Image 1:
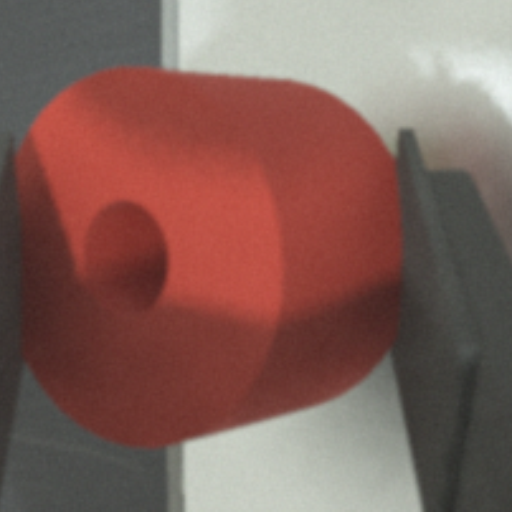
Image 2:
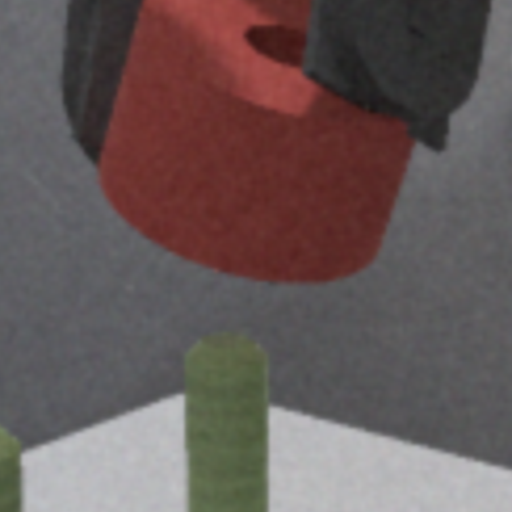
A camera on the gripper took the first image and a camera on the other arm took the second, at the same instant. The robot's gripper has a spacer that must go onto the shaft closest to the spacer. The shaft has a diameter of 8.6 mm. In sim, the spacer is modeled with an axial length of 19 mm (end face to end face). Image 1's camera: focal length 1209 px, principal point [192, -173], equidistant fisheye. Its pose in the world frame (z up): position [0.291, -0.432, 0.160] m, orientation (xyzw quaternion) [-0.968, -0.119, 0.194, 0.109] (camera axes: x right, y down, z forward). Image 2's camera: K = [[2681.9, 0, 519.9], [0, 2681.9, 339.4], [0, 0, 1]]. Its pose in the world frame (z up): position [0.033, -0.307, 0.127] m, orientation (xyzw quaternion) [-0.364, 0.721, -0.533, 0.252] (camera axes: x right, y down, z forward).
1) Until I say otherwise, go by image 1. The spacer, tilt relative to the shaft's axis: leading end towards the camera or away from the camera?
towards

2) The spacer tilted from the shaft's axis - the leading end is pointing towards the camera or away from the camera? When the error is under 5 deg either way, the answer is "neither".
towards

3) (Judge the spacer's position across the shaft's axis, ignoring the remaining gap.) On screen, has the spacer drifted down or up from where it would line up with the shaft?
Down

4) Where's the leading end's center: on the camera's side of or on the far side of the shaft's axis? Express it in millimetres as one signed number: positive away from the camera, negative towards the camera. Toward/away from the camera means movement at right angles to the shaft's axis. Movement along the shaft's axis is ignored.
-1.7

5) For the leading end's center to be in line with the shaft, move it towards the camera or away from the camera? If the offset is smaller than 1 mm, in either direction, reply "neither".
away
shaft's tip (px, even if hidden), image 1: [283, 184]
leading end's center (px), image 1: [271, 245]
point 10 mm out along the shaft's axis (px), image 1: [253, 186]
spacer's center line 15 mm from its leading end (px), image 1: [158, 255]
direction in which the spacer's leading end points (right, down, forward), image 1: [0.65, 0.21, 0.73]
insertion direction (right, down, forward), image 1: [0.35, 0.26, 0.90]
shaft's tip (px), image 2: [226, 339]
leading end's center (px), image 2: [240, 206]
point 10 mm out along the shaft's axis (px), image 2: [225, 246]
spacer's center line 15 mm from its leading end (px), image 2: [278, 79]
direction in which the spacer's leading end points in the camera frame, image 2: [-0.31, 0.83, 0.47]
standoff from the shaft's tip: 12.7 mm
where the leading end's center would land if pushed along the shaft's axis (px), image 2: [241, 323]
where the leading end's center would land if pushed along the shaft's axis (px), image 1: [308, 236]
